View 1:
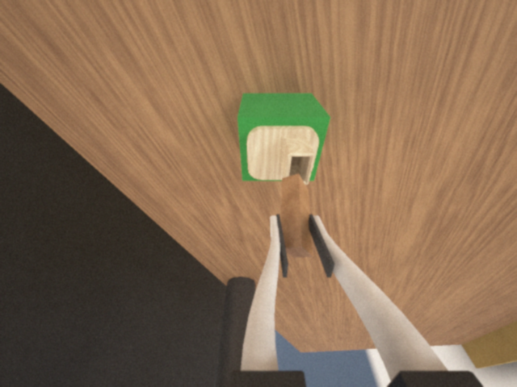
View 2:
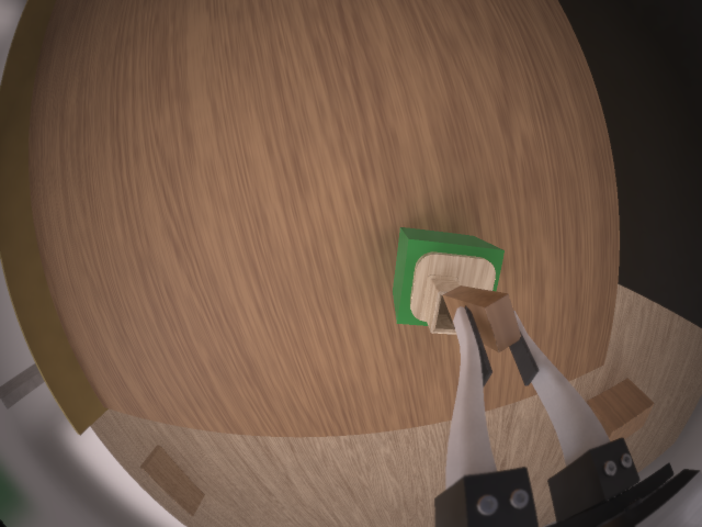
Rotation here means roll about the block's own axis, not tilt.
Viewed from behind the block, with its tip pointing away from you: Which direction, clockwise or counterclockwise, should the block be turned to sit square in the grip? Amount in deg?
30 deg clockwise

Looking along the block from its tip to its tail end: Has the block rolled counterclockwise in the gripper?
No

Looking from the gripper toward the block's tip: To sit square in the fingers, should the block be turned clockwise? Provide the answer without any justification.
Yes

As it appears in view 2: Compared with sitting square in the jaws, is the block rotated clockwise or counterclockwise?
Counterclockwise
